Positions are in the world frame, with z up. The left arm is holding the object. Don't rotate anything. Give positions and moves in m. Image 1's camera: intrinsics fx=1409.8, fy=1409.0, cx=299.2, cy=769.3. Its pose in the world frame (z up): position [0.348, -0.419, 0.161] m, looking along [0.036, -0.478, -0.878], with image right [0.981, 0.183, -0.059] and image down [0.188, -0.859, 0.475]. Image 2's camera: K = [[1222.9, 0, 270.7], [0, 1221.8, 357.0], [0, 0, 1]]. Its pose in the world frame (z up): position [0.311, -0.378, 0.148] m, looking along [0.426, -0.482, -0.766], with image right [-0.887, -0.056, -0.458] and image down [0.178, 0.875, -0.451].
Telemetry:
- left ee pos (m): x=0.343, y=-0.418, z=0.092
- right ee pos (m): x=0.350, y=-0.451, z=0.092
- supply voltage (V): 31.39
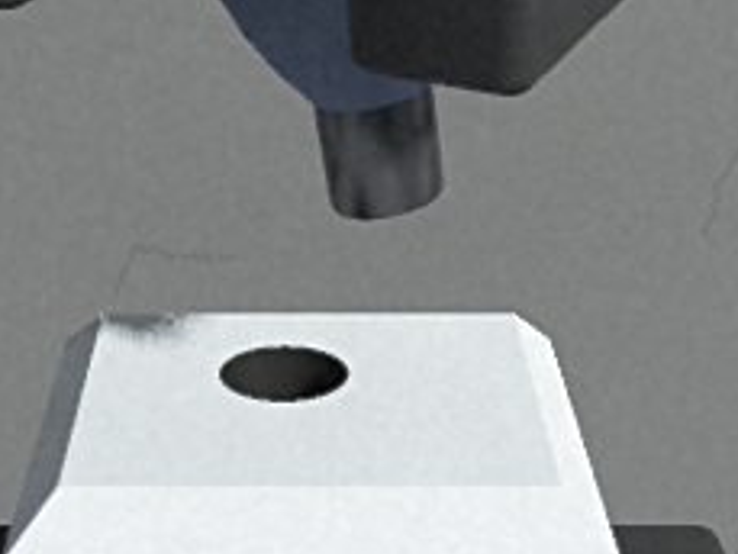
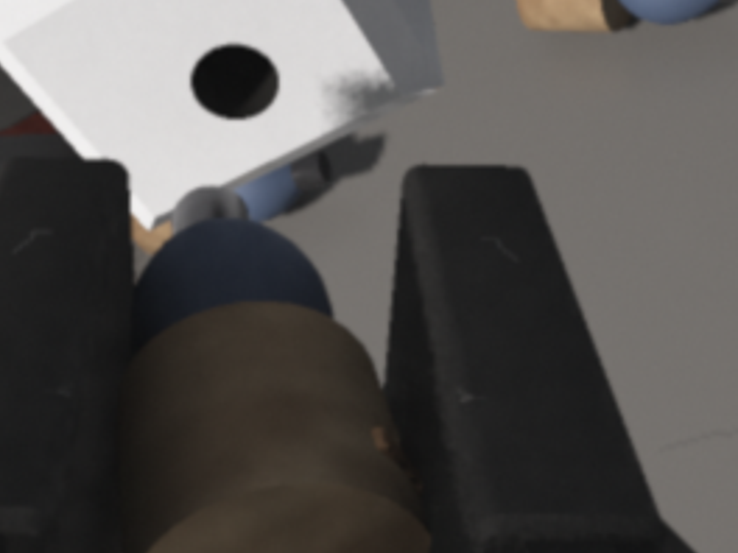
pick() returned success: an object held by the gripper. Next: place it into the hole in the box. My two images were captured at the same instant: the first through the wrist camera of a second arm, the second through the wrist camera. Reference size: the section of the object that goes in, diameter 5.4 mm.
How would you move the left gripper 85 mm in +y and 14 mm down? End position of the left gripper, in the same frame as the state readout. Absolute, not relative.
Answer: x=0.343, y=-0.333, z=0.078

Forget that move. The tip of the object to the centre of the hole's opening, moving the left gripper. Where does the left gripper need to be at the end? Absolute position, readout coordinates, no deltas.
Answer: x=0.340, y=-0.426, z=0.095
